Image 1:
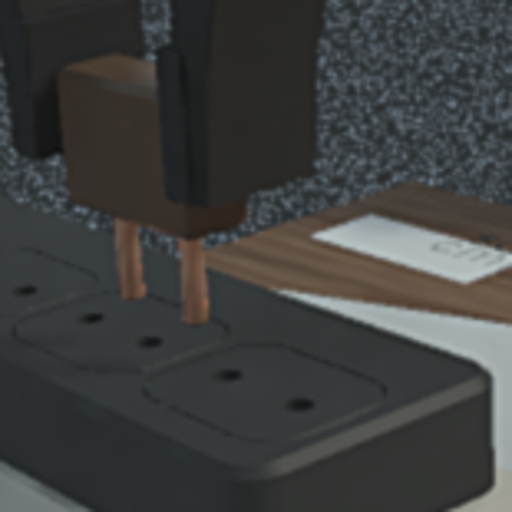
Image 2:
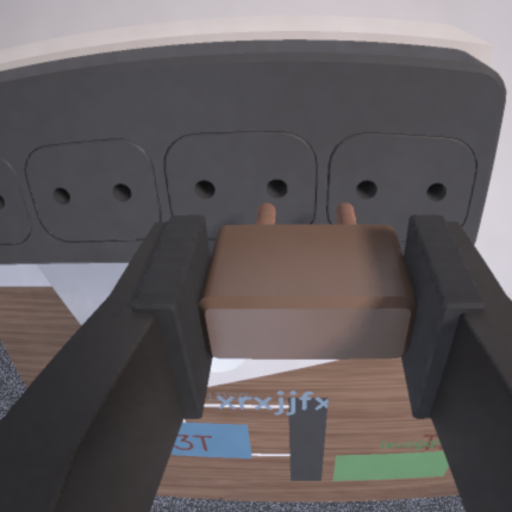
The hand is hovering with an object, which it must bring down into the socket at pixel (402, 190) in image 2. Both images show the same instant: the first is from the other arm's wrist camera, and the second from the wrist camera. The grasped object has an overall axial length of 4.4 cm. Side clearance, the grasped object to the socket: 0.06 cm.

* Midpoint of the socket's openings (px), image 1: (262, 389)
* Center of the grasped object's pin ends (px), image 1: (163, 309)
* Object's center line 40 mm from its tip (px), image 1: (147, 95)
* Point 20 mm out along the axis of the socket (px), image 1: (255, 281)
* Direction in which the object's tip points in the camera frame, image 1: [0.10, 0.93, 0.35]
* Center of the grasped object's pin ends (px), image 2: (305, 209)
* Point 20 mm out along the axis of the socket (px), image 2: (417, 231)
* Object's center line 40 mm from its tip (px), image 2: (307, 319)
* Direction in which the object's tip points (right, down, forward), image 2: [0.02, -0.62, 0.78]
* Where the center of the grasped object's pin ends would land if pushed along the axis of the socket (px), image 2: (305, 192)
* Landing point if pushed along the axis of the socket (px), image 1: (167, 354)

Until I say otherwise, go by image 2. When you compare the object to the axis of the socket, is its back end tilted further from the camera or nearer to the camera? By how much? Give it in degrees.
Nearer, 1°

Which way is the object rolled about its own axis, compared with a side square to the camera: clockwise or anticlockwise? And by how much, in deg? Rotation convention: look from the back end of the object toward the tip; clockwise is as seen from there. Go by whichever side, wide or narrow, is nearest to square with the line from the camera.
Clockwise, 1°

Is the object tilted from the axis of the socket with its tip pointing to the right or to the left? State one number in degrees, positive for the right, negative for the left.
0

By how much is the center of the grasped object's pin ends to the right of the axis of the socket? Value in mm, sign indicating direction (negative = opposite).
-25.0
